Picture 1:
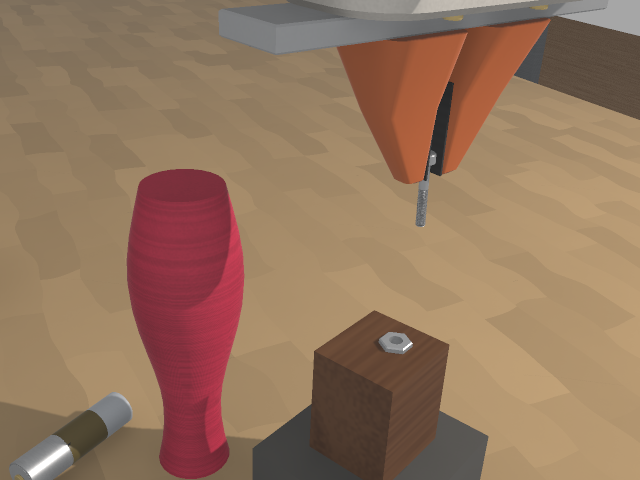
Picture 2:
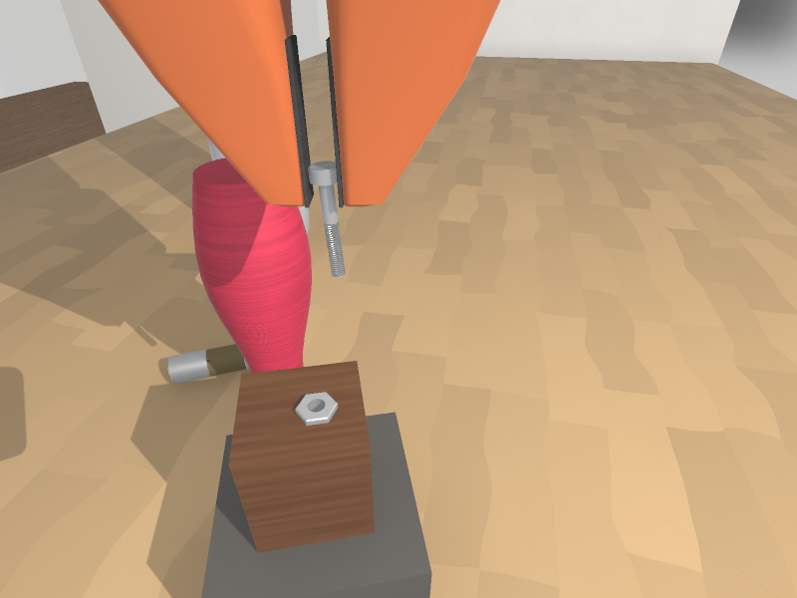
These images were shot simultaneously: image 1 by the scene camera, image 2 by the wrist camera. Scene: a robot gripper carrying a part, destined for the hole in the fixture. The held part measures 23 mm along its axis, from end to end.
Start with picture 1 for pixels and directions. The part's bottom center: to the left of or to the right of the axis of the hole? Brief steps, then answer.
Bottom at (420, 224), hole at (395, 340)
Gap along the axis ≈ 37.2 mm
Pushed straight in, it lands at (407, 328)
Its miss has a component of 10.5 px to the right
Scale that way ≈ 3.15 px/mm
Offset = 10.5 / 3.15 = 3.3 mm
Answer: Right
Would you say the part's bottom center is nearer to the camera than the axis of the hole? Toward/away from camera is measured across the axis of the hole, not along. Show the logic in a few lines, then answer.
Picture 1: bottom at (420, 224), hole at (395, 340)
Picture 2: bottom at (338, 274), hole at (316, 405)
Let g be the gap along the axis, d the offset away from picture 1's camera, and s the offset to the right in picture 1
s ≈ 3.3 mm
In picture 1 it looks 35.1 mm out along the axis: 0.83 g + 0.56 d = 35.1
In picture 2 it looks 8.4 mm across the axis (right is positive): 0.9 d + 0.43 s = 8.4
Solving: g = 37.1 mm, d = 7.8 mm
Answer: No
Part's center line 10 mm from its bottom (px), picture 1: (422, 194)
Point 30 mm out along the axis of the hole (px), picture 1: (405, 256)
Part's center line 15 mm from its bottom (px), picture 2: (329, 207)
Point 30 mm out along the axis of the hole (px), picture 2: (302, 308)
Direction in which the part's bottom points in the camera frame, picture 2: [0.05, 0.82, 0.57]
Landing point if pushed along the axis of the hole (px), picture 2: (349, 398)
